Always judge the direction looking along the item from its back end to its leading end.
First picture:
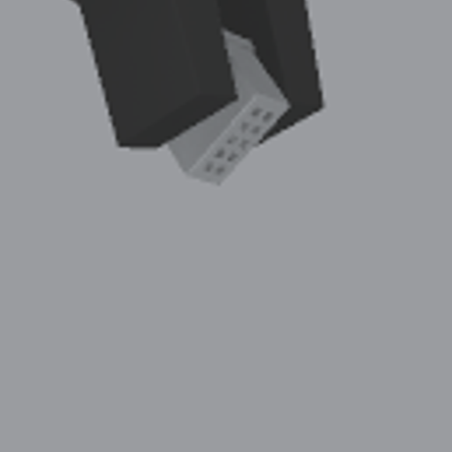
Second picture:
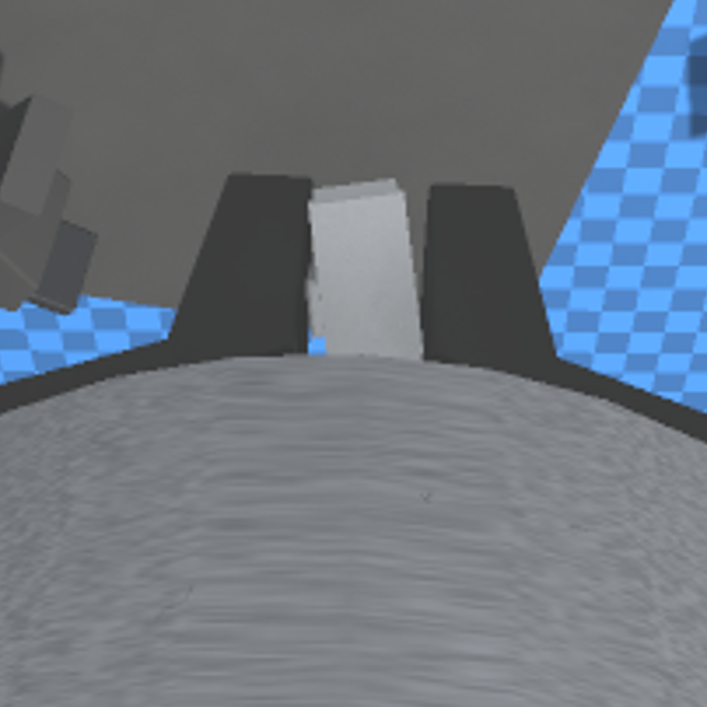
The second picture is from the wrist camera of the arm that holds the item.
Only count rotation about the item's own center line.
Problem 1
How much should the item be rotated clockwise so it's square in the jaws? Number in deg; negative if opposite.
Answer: 10

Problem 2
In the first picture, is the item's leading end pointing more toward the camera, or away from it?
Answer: Toward

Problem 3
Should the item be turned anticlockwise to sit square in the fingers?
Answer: No
